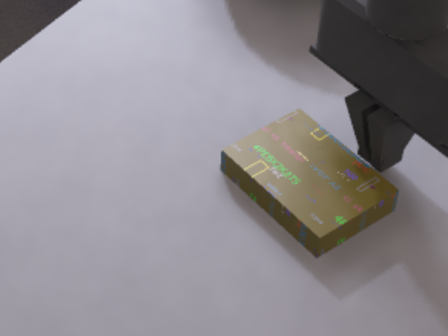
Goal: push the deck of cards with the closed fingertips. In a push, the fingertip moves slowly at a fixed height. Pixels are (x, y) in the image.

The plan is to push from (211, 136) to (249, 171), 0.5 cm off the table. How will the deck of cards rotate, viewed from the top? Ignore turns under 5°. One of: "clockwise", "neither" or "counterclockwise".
counterclockwise
